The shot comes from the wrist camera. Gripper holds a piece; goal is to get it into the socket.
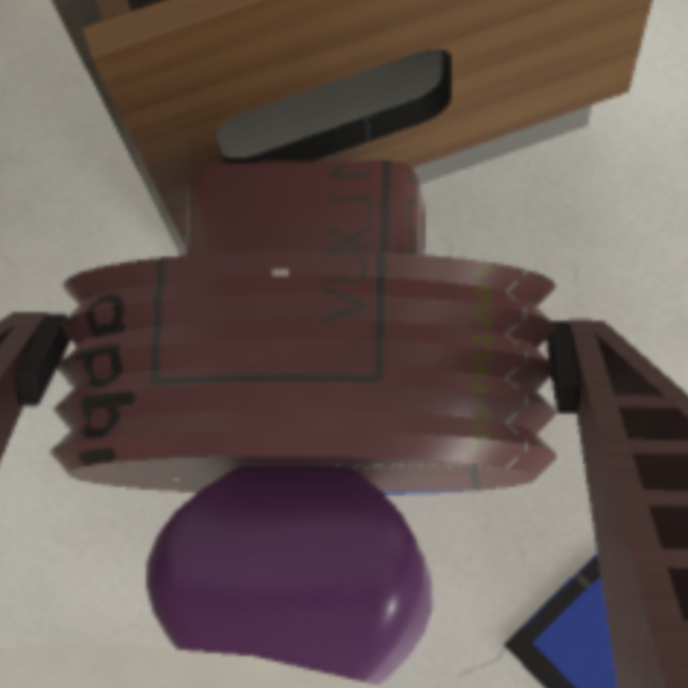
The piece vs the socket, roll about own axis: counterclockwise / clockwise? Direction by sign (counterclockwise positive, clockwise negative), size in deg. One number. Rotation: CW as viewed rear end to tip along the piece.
2.7

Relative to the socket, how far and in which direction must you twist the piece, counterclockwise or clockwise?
Twist it 2.7° clockwise.

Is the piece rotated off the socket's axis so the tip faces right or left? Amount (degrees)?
Right, 21.0°

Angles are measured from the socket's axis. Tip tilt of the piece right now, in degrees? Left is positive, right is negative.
-21.0°

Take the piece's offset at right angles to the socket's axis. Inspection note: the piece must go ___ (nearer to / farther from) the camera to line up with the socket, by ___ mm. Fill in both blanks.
Nearer to, 2.5 mm

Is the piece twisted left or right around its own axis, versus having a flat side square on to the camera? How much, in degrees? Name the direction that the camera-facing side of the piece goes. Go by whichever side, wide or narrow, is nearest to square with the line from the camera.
Left, 8.3°

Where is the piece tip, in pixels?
(310, 188)

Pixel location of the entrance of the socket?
(338, 118)

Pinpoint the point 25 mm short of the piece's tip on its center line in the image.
(303, 392)

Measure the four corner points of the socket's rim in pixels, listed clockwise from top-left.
(211, 123), (451, 40), (451, 113), (235, 188)

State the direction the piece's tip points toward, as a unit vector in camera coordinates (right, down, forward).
[0.02, -0.97, 0.25]

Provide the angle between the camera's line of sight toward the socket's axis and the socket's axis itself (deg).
65.3°

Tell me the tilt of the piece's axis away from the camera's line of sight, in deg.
68.7°

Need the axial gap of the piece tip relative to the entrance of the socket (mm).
6.1 mm

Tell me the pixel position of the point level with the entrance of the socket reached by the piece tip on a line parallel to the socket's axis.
(294, 144)
